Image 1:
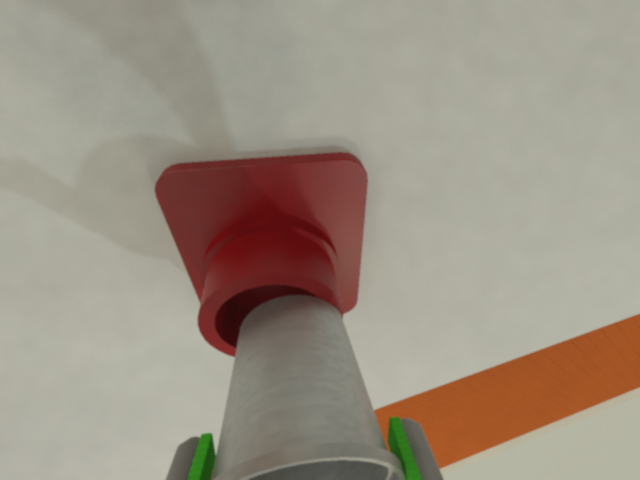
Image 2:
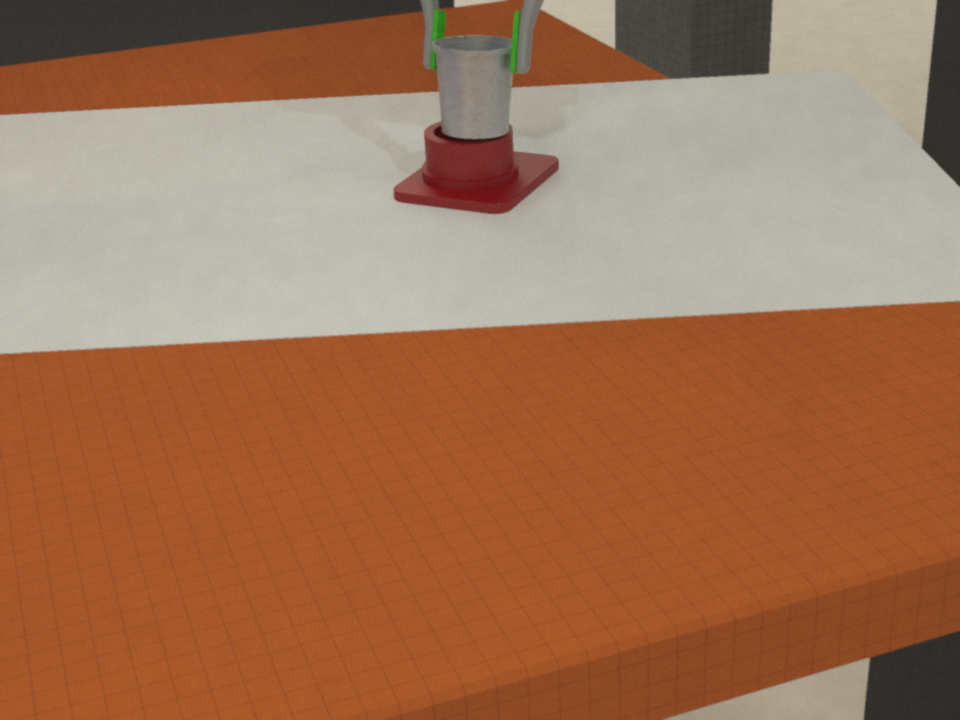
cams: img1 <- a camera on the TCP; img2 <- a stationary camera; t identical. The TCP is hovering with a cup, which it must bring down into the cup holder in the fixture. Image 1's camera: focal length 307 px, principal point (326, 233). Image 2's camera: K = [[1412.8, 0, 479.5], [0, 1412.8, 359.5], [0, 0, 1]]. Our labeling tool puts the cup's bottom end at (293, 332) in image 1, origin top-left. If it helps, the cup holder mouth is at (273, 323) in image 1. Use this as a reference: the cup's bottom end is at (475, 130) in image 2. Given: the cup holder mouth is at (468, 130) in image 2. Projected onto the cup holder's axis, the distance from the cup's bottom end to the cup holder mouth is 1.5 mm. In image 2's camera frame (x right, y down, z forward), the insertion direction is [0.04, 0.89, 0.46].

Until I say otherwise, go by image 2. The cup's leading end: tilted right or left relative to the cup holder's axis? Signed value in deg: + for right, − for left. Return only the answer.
-3
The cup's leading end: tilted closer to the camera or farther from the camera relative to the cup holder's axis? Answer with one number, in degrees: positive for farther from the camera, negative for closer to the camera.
-4
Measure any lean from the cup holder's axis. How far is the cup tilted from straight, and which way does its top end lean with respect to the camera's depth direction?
4 degrees, top end away from the camera
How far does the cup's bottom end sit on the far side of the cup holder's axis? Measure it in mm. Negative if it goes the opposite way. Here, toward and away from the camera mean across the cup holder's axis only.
-5.4
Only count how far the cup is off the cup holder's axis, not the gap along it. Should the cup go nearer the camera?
No
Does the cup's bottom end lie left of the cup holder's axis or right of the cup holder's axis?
Right
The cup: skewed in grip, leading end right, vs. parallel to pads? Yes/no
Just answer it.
No
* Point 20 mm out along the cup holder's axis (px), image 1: (274, 397)
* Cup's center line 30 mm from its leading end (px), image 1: (301, 453)
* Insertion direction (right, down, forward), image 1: [-0.14, -0.62, 0.77]
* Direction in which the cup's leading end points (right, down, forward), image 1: [-0.15, -0.55, 0.82]
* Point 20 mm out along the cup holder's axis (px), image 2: (466, 86)
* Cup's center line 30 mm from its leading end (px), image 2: (475, 62)
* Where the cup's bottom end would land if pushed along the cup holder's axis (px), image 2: (475, 133)
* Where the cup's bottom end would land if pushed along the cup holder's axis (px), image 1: (292, 328)
